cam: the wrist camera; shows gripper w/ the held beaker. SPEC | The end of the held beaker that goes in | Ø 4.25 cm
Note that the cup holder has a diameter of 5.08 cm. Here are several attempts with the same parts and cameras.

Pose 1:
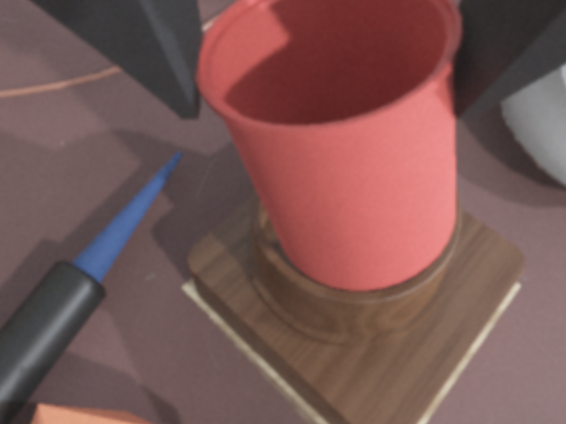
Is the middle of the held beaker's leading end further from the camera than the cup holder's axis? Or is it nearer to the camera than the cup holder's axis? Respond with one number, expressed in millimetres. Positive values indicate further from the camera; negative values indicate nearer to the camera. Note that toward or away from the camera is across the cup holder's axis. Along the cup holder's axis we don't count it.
-9
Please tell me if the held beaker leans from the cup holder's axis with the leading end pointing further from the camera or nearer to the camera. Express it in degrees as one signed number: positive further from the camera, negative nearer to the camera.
-4

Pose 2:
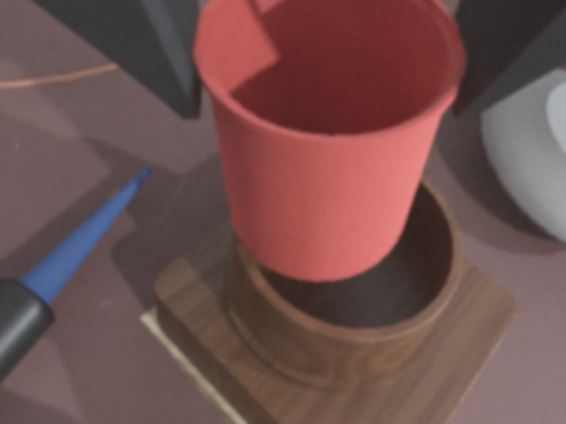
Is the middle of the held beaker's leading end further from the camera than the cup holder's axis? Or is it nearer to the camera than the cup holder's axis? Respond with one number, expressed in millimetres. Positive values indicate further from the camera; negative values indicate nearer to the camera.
3
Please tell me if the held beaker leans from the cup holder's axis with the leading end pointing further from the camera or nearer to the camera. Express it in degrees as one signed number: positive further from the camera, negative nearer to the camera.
5

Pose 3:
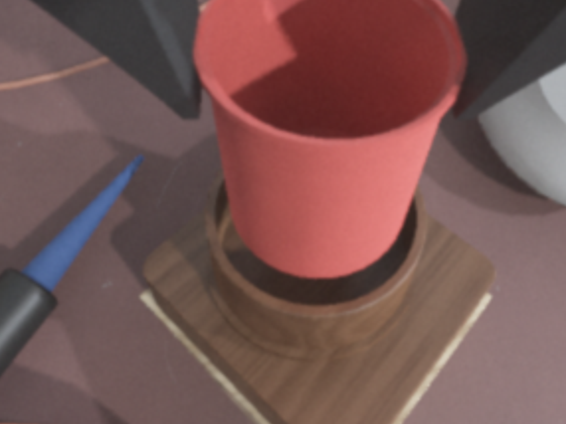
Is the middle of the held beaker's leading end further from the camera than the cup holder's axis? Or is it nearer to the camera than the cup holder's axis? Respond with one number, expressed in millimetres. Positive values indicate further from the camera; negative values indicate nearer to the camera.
0
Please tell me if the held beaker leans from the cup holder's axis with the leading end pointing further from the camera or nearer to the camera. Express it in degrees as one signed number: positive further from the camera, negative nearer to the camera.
0
